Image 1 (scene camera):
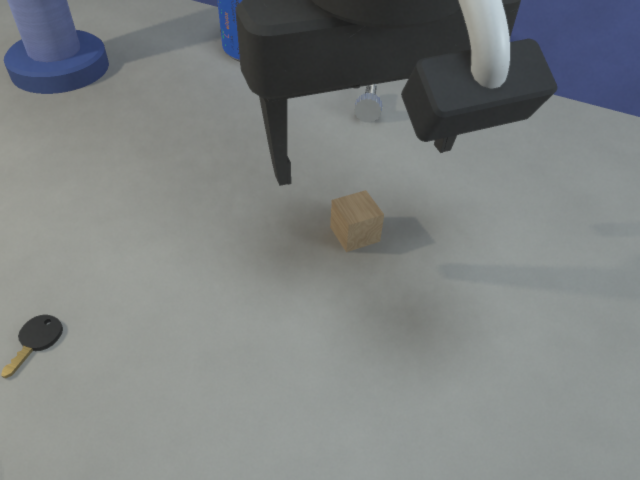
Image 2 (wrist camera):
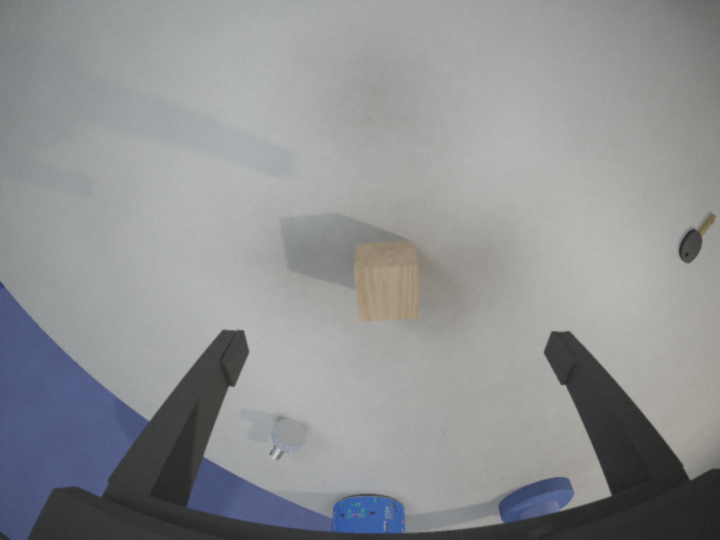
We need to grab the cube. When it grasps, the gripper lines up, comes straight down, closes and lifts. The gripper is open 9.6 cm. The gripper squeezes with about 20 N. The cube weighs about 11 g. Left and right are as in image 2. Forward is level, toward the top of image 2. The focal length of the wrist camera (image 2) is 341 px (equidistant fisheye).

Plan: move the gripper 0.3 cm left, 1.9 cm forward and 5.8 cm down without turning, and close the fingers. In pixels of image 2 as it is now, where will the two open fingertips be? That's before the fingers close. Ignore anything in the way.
(277, 218) and (496, 222)

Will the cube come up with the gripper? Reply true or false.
false

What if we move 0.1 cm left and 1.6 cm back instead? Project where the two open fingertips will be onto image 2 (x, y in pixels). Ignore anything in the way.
(253, 375) and (530, 376)

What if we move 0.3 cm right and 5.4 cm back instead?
(282, 439) and (511, 437)

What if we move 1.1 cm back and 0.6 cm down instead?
(258, 353) and (531, 353)

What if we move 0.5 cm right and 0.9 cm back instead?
(267, 363) and (551, 361)

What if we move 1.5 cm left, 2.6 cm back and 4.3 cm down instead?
(255, 322) and (464, 326)

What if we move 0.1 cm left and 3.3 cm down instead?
(269, 287) and (511, 290)

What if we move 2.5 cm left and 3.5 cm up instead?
(130, 413) and (509, 438)
